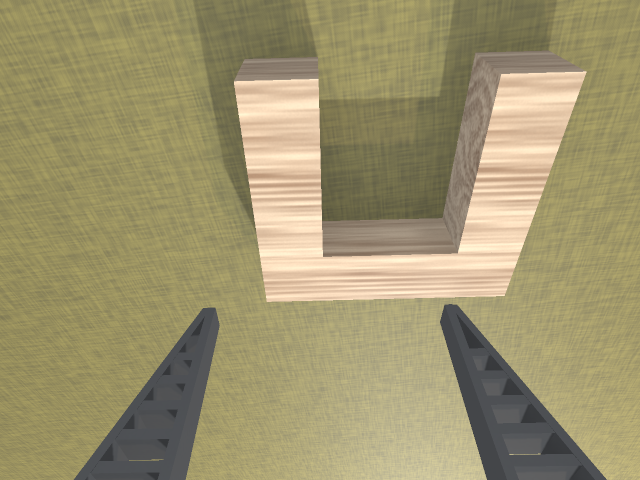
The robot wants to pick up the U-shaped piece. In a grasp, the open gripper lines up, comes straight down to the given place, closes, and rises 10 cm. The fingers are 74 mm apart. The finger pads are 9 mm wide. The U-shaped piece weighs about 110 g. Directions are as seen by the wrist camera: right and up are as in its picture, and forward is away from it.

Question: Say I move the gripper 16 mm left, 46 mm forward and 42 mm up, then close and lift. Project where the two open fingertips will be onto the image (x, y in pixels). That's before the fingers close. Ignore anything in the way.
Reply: [207, 202] and [374, 200]

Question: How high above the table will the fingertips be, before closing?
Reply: 8 mm

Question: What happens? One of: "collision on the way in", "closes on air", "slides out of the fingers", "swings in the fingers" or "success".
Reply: success

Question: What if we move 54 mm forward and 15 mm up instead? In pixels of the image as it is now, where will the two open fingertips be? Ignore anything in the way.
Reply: [247, 261] and [407, 258]

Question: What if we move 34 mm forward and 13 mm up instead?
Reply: [238, 270] and [417, 267]

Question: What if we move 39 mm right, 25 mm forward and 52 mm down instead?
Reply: [334, 436] and [523, 433]
